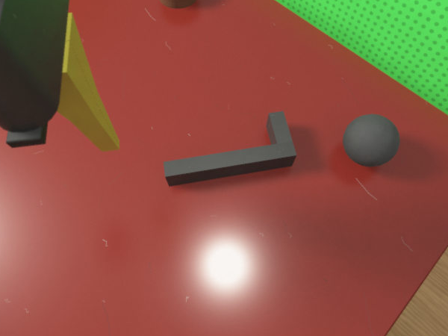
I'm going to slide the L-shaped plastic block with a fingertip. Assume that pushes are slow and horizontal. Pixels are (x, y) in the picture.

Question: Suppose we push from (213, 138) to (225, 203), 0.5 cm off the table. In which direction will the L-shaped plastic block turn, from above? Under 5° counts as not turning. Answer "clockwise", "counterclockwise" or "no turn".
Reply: counterclockwise
